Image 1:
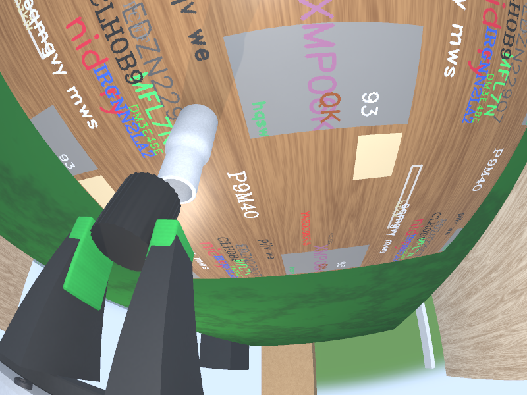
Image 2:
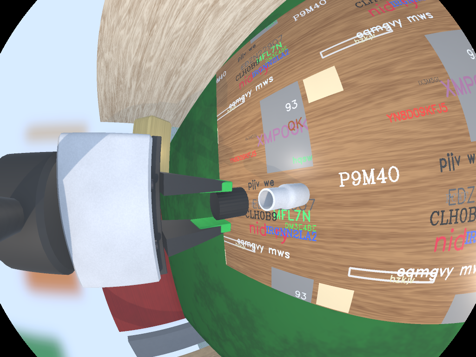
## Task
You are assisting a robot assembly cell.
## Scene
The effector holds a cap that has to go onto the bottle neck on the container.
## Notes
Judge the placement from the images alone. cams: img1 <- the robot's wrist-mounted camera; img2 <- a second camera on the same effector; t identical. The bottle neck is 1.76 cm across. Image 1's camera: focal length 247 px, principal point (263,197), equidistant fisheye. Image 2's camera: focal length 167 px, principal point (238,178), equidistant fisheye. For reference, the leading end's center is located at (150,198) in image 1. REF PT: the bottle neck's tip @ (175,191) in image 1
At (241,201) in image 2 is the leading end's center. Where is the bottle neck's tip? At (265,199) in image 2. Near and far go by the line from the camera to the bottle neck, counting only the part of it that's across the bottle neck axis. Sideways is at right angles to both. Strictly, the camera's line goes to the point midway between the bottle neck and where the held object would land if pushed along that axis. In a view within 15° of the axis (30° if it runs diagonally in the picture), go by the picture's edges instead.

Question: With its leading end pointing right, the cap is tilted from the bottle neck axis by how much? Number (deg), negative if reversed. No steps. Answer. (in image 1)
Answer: 8.6
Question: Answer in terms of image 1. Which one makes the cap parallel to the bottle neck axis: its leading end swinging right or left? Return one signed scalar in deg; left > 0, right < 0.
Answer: 8.6
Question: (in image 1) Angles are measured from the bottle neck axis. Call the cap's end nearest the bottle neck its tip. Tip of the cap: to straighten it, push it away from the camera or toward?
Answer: Toward
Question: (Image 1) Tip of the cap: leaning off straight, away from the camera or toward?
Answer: Away
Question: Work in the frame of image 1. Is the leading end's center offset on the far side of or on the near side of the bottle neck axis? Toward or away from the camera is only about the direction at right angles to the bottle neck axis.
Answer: Near side
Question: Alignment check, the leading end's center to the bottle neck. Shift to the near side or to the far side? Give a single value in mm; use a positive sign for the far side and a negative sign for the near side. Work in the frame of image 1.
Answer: 9.6
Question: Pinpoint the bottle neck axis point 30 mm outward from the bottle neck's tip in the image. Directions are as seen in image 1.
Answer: (157,260)
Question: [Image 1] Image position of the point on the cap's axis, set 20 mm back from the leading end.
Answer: (125,245)
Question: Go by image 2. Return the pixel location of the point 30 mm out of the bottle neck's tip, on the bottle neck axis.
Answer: (233,204)
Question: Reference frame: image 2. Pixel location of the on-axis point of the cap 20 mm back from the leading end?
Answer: (216,204)
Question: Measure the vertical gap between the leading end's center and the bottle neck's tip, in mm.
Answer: 13.6 mm
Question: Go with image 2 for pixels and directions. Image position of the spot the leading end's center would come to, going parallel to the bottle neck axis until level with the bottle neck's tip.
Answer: (254,199)
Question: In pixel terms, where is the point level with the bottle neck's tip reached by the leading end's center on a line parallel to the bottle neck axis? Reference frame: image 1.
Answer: (161,169)
